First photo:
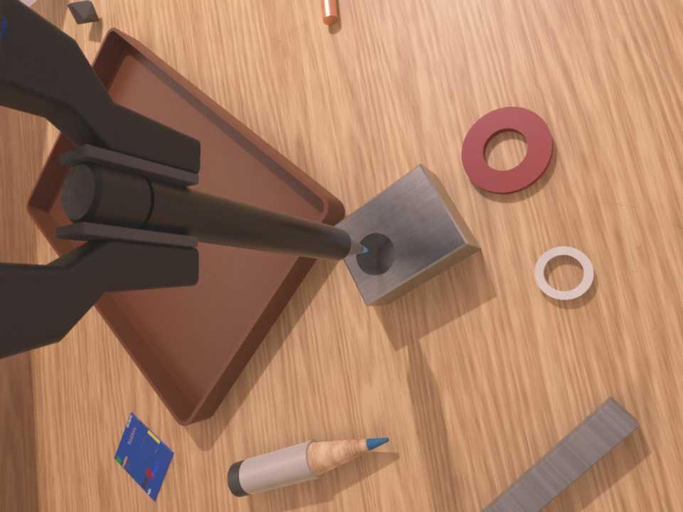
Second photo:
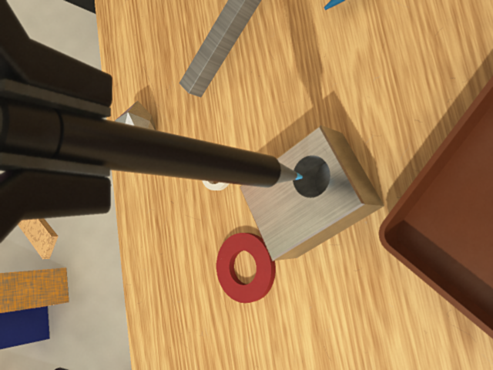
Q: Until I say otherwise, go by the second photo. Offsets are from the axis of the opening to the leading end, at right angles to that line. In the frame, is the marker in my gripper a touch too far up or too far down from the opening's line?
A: down
